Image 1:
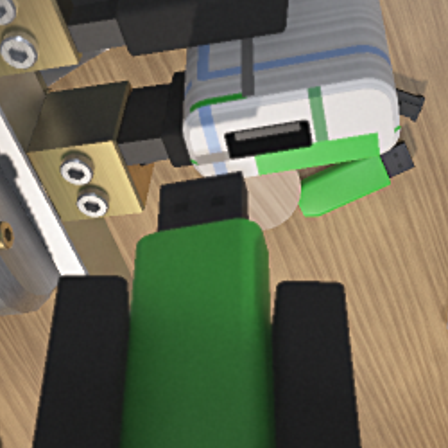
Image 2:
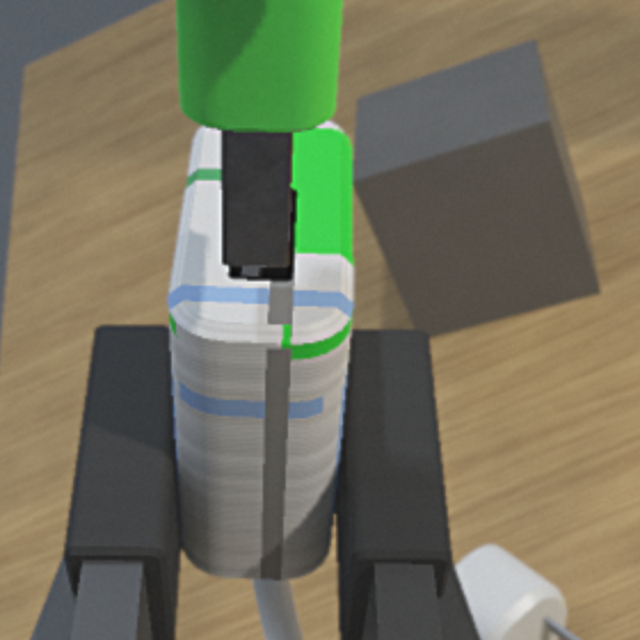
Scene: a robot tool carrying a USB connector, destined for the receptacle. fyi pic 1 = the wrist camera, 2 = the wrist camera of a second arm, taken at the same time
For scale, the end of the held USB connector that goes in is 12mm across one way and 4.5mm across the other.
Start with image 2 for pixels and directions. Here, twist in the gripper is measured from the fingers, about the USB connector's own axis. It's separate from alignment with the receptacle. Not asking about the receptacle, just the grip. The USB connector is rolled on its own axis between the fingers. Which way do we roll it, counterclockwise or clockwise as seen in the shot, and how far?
Clockwise, 15°
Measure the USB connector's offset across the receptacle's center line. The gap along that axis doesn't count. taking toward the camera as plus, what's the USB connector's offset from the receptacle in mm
+9.5 mm
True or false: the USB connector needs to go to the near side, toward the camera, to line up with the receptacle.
False
